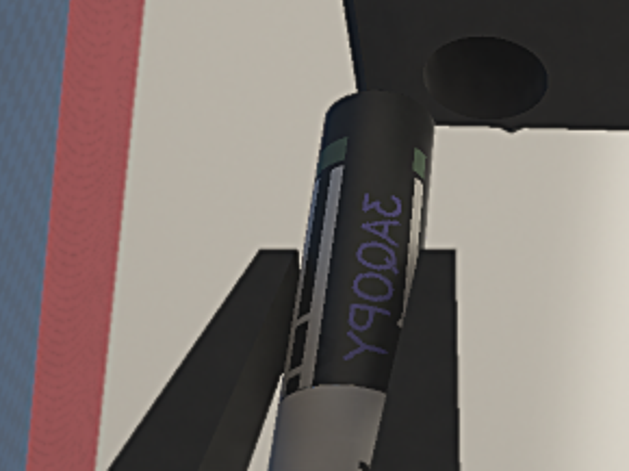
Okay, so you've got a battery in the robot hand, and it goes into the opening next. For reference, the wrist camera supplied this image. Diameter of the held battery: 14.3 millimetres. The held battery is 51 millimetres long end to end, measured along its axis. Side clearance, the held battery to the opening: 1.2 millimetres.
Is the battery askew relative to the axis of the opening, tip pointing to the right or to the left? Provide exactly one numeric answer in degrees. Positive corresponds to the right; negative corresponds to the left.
-2

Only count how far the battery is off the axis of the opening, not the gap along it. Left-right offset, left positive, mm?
13.0 mm

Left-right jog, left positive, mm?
-13.0 mm

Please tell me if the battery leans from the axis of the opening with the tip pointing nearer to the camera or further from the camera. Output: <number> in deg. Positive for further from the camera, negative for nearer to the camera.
-2

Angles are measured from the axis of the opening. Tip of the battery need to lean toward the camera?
No

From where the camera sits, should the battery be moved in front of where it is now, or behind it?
in front

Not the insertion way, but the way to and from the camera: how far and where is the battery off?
2.4 mm too far from the camera

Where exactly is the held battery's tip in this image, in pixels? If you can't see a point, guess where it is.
(380, 122)

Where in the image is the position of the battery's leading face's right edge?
(434, 127)

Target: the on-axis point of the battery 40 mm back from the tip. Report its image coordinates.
(343, 422)

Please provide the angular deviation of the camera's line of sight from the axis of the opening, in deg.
49 degrees

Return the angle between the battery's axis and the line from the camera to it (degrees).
53 degrees

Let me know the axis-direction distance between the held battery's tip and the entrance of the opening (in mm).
7.5 mm

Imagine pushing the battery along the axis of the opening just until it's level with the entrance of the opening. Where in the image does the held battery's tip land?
(387, 79)

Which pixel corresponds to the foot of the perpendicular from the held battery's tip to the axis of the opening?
(481, 123)

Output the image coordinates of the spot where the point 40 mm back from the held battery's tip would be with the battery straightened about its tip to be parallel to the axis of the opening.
(329, 416)
